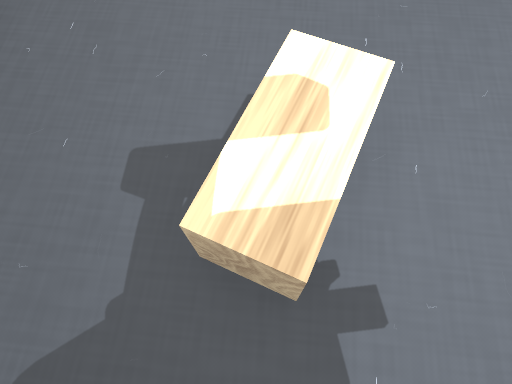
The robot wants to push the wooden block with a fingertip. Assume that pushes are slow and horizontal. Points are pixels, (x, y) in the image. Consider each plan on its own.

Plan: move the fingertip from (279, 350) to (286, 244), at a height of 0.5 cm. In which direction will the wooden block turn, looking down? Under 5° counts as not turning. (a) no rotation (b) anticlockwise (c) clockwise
a

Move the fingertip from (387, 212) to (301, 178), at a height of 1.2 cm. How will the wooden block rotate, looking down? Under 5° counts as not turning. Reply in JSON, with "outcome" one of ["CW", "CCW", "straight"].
{"outcome": "straight"}

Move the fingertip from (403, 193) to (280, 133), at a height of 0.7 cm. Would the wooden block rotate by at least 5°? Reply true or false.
true

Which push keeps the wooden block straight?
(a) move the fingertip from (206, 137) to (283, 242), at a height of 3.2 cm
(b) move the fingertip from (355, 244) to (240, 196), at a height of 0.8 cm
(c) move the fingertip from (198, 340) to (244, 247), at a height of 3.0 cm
(c)

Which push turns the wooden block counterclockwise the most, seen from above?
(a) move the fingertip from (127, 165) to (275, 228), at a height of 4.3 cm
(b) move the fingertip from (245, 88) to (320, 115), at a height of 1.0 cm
(a)

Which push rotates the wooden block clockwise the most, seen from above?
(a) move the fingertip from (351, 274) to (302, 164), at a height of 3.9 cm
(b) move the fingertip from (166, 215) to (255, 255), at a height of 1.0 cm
(a)

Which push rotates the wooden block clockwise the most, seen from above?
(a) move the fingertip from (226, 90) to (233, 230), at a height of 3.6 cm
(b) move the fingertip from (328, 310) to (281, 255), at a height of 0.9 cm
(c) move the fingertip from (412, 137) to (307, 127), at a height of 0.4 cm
(b)
